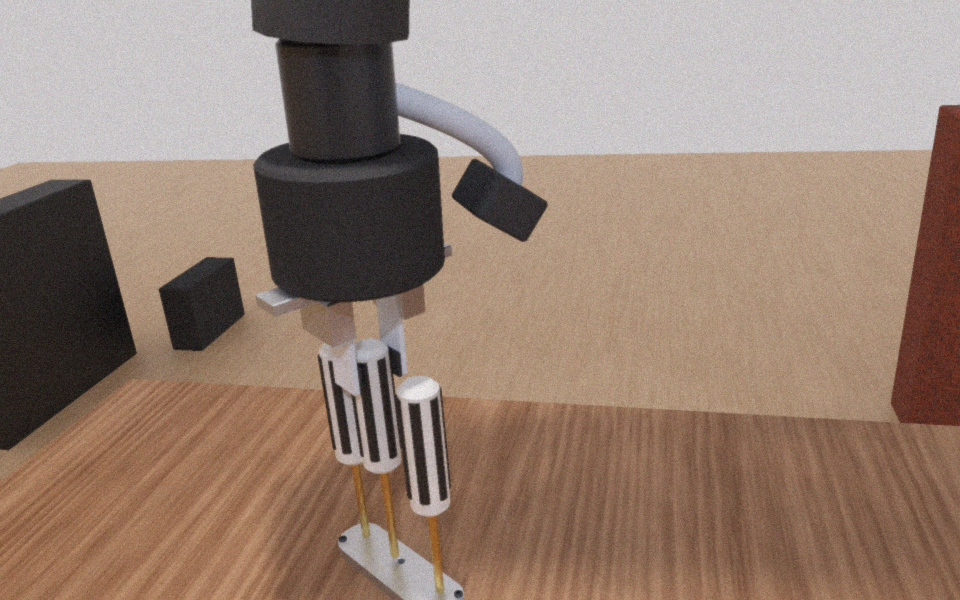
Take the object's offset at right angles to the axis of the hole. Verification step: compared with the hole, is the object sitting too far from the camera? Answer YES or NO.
YES
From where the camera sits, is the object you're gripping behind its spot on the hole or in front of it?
Behind
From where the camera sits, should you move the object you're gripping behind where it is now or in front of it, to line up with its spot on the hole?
In front
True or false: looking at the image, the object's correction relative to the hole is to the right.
True
